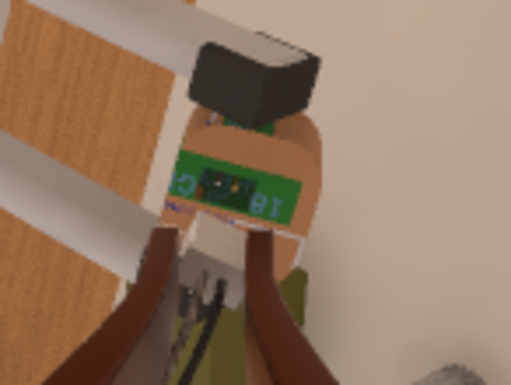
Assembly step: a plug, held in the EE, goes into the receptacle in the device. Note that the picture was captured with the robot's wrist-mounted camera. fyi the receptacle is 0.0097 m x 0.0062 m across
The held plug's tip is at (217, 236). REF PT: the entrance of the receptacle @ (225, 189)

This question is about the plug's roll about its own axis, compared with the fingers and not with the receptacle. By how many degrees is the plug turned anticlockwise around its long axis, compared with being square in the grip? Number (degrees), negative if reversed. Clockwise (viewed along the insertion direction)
-28
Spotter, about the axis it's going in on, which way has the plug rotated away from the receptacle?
Clockwise
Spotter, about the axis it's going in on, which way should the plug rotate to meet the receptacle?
Counterclockwise
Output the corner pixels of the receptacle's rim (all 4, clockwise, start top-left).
(202, 166), (258, 181), (248, 213), (193, 198)
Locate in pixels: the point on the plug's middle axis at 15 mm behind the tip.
(212, 275)
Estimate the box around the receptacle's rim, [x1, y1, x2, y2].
[193, 166, 258, 213]
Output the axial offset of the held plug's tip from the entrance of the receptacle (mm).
19.5 mm
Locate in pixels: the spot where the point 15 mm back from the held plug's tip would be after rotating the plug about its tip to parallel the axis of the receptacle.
(209, 279)
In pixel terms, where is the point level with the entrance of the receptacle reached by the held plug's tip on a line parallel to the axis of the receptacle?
(225, 189)
